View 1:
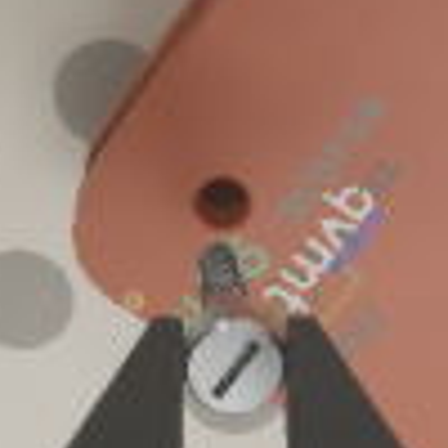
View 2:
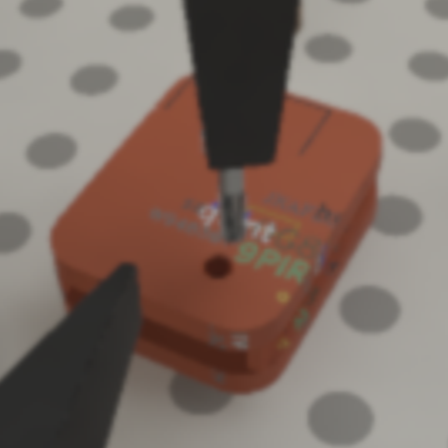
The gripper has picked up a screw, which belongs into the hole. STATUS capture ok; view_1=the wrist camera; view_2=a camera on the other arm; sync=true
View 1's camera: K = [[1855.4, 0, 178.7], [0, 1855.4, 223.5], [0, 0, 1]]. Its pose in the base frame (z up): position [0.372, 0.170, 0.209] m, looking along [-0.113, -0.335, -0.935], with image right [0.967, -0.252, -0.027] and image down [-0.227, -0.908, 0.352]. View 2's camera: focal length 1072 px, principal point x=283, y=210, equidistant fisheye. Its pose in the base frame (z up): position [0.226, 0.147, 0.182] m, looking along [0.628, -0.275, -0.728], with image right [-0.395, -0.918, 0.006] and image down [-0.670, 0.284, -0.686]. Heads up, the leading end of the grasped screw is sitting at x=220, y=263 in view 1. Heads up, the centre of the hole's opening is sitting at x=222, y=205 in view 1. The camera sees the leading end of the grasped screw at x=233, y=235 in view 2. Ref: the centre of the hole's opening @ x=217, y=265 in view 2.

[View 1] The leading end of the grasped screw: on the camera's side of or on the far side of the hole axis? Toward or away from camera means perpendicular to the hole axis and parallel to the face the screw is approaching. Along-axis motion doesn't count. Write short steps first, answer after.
View 1: tip at x=220, y=263, hole at x=222, y=205
View 2: tip at x=233, y=235, hole at x=217, y=265
Let g be the gap along the axis, d the offset away from view 1's camera, and s the offset to the right in view 1
s ≈ -0.1 mm
In view 1 it looks 6.1 mm out along the axis: 0.34 g + 0.94 d = 6.1
In view 2 it looks 5.6 mm out along the axis: 0.65 g + 0.04 d + 0.76 s = 5.6
Solving: g = 8.5 mm, d = 3.4 mm
Answer: Far side
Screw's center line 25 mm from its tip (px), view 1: x=234, y=364
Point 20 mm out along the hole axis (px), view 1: x=221, y=275
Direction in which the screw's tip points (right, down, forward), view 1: [-0.03, -0.35, 0.94]
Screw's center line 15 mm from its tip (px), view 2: x=230, y=176
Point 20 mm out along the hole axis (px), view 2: x=213, y=194
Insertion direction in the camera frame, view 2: [-0.01, 0.69, 0.73]
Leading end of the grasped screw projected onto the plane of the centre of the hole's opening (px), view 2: x=235, y=264
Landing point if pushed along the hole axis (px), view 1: x=220, y=234

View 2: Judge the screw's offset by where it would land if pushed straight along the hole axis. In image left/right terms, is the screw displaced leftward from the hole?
No

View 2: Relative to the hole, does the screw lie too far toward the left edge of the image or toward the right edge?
It lies too far toward the right edge.
